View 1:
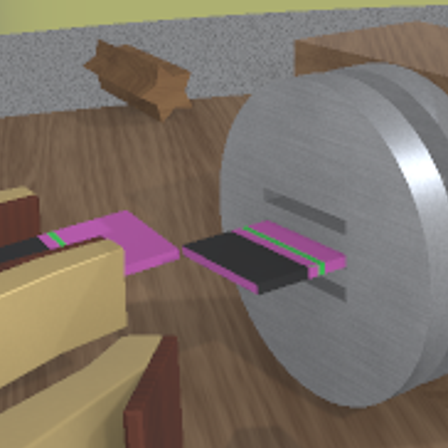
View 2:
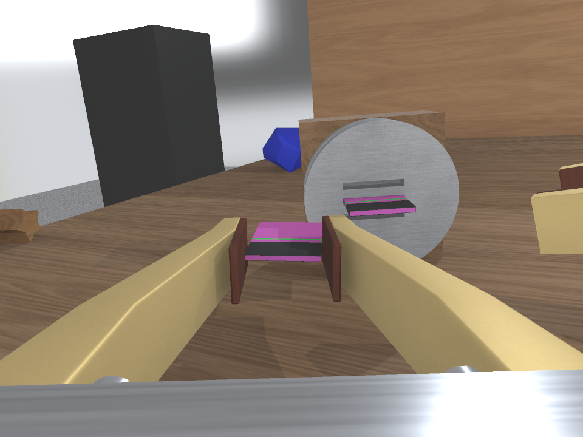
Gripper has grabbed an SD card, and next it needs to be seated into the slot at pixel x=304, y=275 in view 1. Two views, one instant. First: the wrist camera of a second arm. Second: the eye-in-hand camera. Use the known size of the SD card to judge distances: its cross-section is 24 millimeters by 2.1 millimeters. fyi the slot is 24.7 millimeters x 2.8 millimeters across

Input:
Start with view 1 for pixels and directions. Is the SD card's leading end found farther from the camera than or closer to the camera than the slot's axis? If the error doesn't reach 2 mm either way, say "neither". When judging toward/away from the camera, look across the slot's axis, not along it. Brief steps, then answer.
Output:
View 1: leading end at (152, 233), slot at (304, 275)
View 2: leading end at (291, 224), slot at (374, 215)
Let g be the gap along the axis, d the offset away from view 1's camera, and s the offset downward in view 1
s ≈ -16.3 mm
In view 1 it looks 26.9 mm out along the axis: 0.83 g + 0.56 d + 0.03 s = 26.9
In view 2 it looks -27.7 mm across the axis (right is positive): -1.0 d - 0.09 s = -27.7
Solving: g = 13.3 mm, d = 29.2 mm
So: Farther
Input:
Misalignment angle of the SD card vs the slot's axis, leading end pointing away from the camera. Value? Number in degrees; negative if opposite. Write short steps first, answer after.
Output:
If it were straight, the SD card would be seen about 63° from end-on
It's seen about 68° from end-on
Its rear end leans 68 - 63 = 5° farther from the camera, so its leading end points closer to the camera
So: -5
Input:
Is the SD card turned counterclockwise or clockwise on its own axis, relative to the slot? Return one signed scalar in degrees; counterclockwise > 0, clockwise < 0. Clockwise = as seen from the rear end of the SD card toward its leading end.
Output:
-3
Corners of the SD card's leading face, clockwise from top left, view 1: (127, 209), (179, 248), (180, 258), (128, 218)
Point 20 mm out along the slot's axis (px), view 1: (216, 303)
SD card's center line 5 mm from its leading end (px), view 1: (130, 239)
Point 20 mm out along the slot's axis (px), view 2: (383, 229)
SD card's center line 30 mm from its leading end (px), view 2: (283, 255)
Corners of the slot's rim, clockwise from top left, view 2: (343, 214), (404, 210), (404, 216), (344, 220)
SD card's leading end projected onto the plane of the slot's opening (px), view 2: (292, 215)
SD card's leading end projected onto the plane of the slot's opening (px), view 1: (206, 218)
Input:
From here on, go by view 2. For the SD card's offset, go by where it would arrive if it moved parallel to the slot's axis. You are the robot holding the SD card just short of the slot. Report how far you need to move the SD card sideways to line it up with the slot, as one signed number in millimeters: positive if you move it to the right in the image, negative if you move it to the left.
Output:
+32.0 mm
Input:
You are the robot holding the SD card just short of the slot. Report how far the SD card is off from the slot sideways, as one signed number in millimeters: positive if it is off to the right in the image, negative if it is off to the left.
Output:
-32.0 mm
